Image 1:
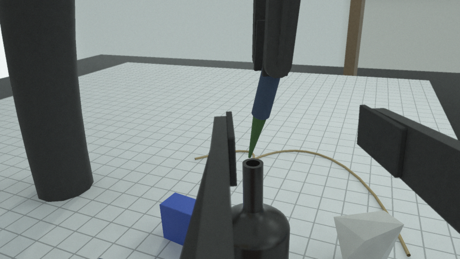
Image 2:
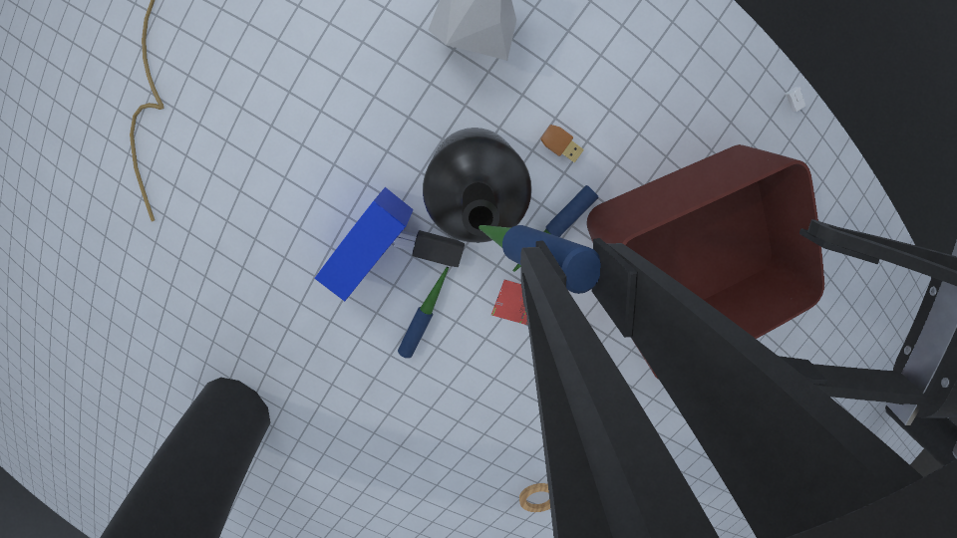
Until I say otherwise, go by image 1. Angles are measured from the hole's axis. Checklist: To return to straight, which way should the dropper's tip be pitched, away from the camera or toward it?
The tip should be pitched 15° toward the camera.
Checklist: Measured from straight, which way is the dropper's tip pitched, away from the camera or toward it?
The tip is pitched 15° away from the camera.
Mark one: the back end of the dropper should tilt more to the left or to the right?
left
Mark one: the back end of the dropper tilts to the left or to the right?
right
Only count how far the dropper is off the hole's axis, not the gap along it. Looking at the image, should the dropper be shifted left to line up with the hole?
No
